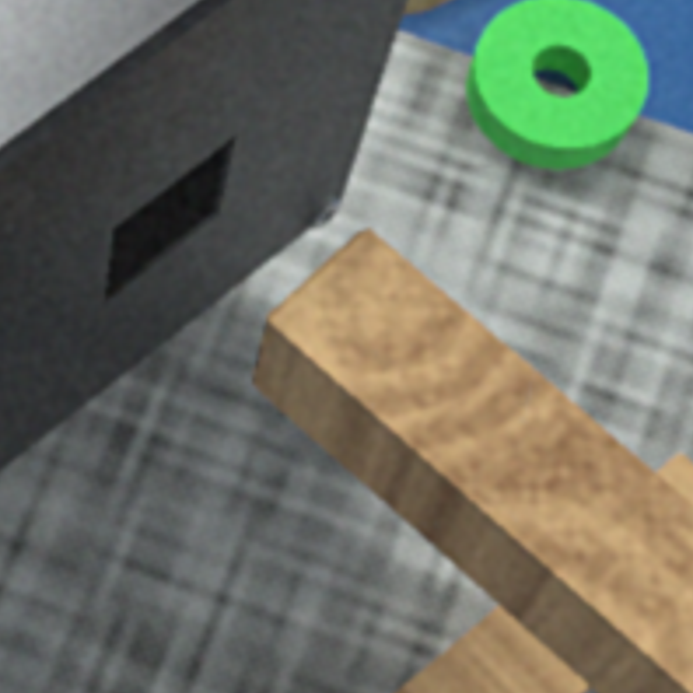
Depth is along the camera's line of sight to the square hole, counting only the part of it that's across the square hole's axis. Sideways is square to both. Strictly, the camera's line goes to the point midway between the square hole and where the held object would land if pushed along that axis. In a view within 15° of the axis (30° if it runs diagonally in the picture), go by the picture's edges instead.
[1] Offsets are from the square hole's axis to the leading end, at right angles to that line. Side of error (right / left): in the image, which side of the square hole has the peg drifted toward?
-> Right

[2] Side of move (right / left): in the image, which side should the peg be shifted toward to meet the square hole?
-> Left

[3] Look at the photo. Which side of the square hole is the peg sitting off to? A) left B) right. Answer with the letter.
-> B

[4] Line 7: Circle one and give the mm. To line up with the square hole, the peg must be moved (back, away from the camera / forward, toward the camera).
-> Back, away from the camera, 4 mm

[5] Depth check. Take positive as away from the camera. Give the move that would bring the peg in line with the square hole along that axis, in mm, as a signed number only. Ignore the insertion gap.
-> +4

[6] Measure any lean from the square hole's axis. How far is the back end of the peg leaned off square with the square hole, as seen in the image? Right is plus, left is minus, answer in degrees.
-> 4°
